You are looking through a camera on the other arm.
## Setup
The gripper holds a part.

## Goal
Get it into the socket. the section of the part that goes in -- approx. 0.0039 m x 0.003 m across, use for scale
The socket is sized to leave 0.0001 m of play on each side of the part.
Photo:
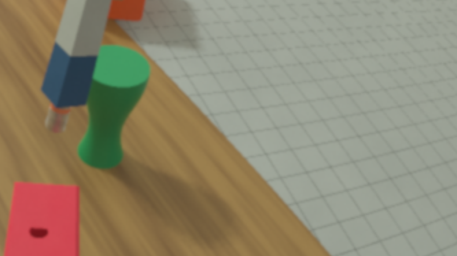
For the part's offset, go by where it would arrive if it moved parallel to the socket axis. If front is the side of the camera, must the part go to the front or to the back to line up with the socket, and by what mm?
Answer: To the front, 2.3 mm.
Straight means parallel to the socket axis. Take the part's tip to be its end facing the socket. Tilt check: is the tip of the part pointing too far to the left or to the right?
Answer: left
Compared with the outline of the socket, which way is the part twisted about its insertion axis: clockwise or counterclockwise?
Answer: It's twisted counterclockwise.
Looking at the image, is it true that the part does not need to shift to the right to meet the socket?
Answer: Yes
